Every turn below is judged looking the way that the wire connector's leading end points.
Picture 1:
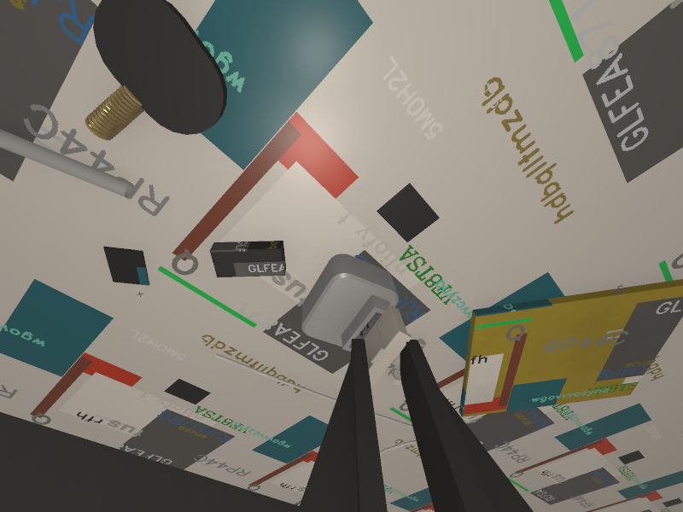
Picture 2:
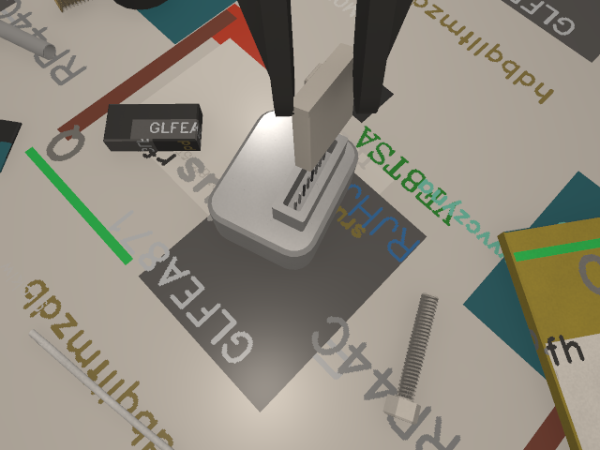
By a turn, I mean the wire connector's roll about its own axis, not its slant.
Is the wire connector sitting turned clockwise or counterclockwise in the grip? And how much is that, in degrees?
30.8° clockwise
